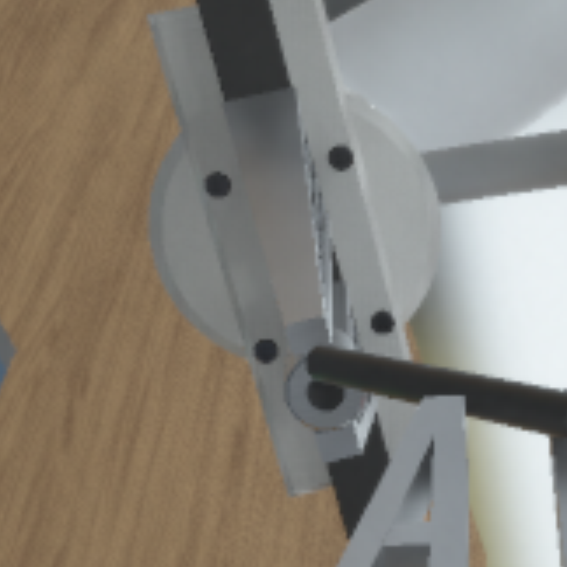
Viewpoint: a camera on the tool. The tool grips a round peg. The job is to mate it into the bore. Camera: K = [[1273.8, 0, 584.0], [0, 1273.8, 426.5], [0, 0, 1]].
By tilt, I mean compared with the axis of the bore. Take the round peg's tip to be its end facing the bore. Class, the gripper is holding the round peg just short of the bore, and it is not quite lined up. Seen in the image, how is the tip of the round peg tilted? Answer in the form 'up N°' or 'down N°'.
down 2°
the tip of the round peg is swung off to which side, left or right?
left
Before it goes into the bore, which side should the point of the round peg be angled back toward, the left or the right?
It should be angled back toward the right.
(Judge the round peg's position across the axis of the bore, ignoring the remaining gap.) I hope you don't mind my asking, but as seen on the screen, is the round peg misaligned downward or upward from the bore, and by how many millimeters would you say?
Upward, 4.5 mm
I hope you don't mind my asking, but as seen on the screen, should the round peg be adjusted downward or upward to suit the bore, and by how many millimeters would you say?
Downward, 4.5 mm
